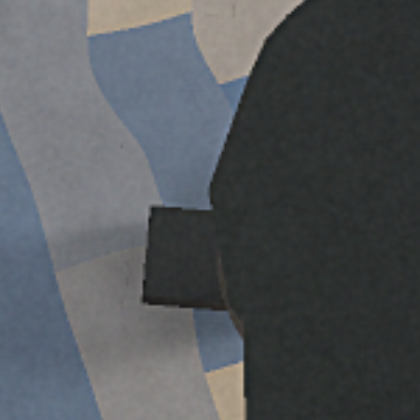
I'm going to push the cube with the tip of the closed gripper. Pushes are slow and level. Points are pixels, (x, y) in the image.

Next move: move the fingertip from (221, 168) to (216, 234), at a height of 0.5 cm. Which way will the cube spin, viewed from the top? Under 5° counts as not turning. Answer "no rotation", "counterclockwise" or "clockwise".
clockwise
